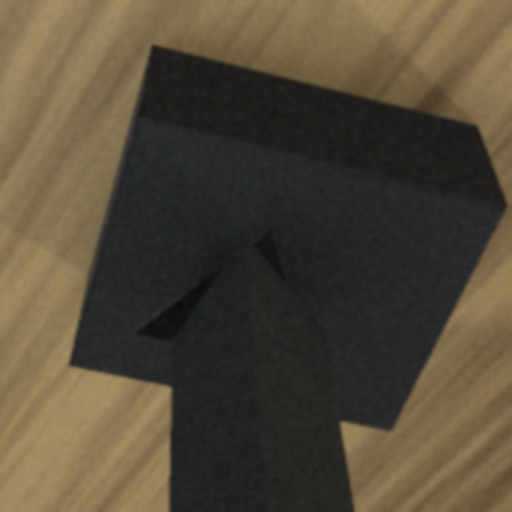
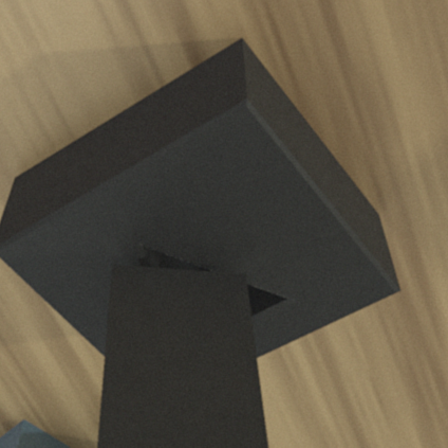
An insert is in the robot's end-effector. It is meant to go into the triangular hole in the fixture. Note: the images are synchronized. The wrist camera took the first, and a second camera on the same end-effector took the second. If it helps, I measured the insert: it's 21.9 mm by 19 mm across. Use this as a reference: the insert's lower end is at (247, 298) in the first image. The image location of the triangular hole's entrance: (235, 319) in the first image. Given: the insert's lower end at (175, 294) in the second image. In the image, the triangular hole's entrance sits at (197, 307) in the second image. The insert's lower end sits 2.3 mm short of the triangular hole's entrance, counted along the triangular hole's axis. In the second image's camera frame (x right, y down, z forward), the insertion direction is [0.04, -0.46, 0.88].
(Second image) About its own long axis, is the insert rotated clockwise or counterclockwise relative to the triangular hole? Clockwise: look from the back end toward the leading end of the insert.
Counterclockwise

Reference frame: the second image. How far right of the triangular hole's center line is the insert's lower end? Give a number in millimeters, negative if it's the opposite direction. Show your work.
Leading end at (175, 294), triangular hole at (197, 307)
Gap along the axis ≈ 2.3 mm
Pushed straight in, it lands at (175, 284)
Its miss has a component of 22.7 px left
Scale that way ≈ 5.84 px/mm
Offset = 22.7 / 5.84 = 3.9 mm
=> -3.9

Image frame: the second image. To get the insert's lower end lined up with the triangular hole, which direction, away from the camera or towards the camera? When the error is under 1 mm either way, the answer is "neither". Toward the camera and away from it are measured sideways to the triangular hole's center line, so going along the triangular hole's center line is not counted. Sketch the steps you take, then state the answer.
The second image: leading end at (175, 294), triangular hole at (197, 307)
The first image: leading end at (247, 298), triangular hole at (235, 319)
Let g be the gap along the axis, d the offset away from the second image's camera, and s the offset to the right in the second image
s ≈ -3.9 mm
In the second image it looks -2.0 mm out along the axis: 0.72 g + 0.7 d + 0.01 s = -2.0
In the first image it looks 1.6 mm across the axis (right is positive): -0.79 d + 0.62 s = 1.6
Solving: g = 2.2 mm, d = -5.1 mm
=> Away

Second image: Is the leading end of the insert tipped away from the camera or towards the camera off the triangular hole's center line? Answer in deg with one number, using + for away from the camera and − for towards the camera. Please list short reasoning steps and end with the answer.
Leading end at (175, 294)
20 mm back along its center line: (177, 393)
If it were straight, that would be at (170, 396)
The difference has a component of 3.4 px towards the camera
At about 4.7 px/mm, that's 3.4 / 4.7 = 0.7 mm
Its back end leans asin(0.7 / 20) = 2° that way, so its leading end points away from the camera
=> 2

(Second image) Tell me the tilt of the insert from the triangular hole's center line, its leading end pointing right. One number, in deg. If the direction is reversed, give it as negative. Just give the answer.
-3

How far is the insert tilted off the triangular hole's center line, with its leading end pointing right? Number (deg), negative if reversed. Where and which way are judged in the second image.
-3
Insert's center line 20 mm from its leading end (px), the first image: (256, 417)
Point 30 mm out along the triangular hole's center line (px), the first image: (231, 507)
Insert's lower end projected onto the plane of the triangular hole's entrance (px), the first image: (247, 287)
